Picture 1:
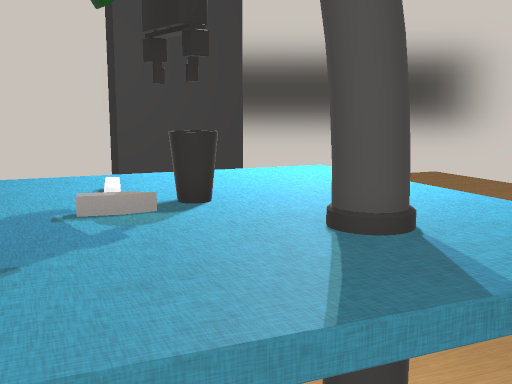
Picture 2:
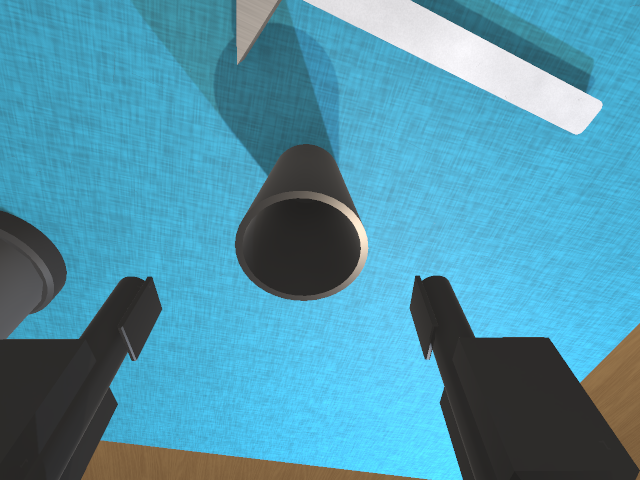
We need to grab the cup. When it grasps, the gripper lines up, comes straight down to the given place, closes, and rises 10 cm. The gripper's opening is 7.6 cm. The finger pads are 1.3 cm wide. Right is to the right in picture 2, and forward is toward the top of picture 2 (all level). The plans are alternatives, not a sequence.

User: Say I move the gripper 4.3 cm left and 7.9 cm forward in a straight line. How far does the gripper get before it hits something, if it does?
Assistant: All the way

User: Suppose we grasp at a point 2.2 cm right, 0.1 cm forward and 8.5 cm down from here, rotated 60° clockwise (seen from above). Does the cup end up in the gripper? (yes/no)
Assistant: no

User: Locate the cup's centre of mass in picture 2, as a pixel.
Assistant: (304, 205)

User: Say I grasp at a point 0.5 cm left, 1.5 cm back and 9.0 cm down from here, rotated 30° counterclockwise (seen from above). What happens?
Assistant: It's held firmly, and lifts cleanly.

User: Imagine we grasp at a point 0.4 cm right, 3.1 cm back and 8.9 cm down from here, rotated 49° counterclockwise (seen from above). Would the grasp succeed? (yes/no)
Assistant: yes

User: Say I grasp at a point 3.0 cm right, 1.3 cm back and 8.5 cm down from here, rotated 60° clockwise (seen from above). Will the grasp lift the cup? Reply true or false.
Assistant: false

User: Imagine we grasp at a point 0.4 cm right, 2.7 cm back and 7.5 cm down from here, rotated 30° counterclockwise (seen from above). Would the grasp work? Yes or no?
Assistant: Yes

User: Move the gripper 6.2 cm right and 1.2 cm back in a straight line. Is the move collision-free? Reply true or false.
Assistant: true

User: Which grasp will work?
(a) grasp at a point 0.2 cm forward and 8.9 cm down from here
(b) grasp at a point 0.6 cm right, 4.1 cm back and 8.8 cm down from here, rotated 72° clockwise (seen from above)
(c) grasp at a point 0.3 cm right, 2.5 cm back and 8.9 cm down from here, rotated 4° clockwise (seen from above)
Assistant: (c)

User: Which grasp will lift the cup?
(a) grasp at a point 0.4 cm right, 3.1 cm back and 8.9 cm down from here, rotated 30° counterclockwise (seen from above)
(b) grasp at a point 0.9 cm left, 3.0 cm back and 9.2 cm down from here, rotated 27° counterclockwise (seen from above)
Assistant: (a)

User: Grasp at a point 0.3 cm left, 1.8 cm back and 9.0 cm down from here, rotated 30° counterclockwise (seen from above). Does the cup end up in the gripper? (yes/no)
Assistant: yes
